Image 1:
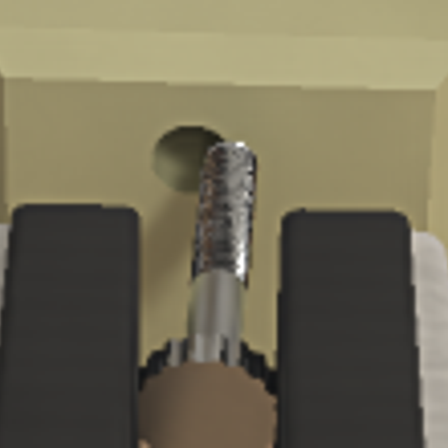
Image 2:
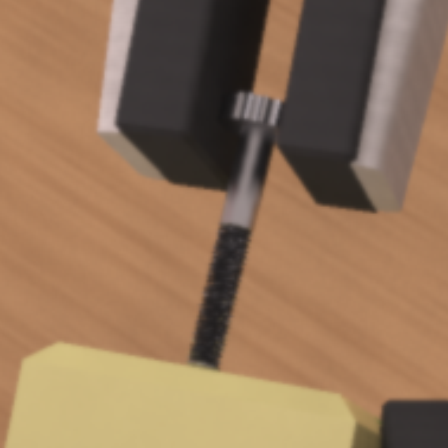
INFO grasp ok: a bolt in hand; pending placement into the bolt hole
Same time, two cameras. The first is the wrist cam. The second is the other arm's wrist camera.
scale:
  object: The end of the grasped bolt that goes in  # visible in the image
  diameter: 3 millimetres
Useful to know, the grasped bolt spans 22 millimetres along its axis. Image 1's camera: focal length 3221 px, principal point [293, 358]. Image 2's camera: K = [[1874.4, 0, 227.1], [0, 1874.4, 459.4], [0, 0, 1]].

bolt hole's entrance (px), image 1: [192, 159]
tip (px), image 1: [230, 162]
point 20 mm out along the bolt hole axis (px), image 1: [177, 378]
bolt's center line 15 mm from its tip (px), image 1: [214, 333]
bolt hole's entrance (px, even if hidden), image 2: [227, 377]
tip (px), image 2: [202, 367]
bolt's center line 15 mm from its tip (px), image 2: [246, 186]
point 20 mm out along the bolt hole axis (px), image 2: [276, 132]
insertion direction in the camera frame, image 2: [-0.20, 0.98, -0.02]
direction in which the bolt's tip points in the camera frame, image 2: [-0.23, 0.97, -0.06]
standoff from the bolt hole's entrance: 0.4 mm
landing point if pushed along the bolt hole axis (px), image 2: [201, 372]
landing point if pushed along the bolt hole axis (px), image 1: [230, 158]
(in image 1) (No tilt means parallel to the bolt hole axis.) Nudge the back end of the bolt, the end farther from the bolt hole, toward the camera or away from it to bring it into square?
Toward the camera
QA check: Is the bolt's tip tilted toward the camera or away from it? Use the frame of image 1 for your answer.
The tip is tilted 3° toward the camera.
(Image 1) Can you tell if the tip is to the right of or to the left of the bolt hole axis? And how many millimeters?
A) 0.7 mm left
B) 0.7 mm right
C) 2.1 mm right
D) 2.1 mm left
C
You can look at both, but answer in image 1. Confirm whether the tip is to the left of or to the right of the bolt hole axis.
right
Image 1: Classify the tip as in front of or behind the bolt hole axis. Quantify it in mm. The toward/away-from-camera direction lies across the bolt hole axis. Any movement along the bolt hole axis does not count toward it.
0.2 mm in front
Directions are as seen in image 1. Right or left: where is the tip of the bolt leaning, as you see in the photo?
right
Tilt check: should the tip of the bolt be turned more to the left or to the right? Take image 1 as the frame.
left
